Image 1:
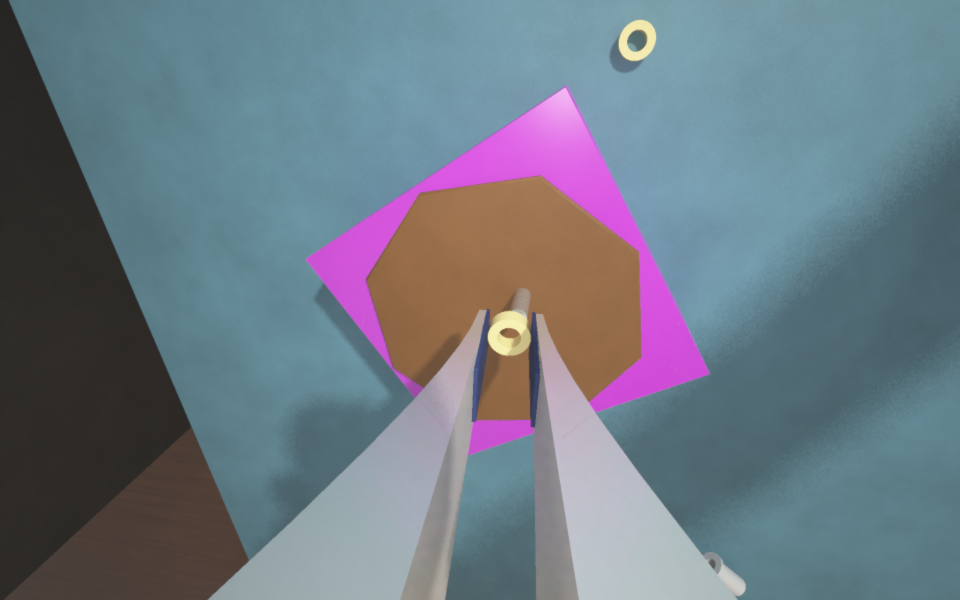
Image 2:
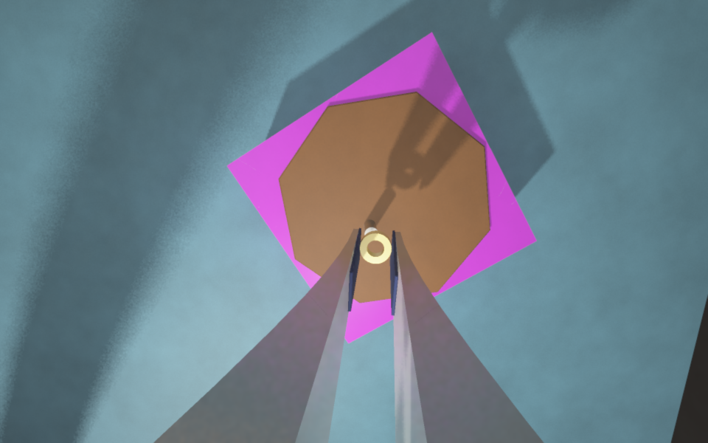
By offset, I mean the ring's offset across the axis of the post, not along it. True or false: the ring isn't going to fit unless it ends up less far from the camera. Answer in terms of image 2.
True

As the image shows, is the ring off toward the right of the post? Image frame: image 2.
Yes

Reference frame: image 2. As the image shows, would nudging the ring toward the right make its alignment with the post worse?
Yes

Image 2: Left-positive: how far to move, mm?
0.9 mm

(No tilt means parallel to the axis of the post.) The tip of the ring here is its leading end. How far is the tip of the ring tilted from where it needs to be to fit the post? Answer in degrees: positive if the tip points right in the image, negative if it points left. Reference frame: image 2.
+5°

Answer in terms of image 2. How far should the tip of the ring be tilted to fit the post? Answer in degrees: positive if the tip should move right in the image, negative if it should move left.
-5°
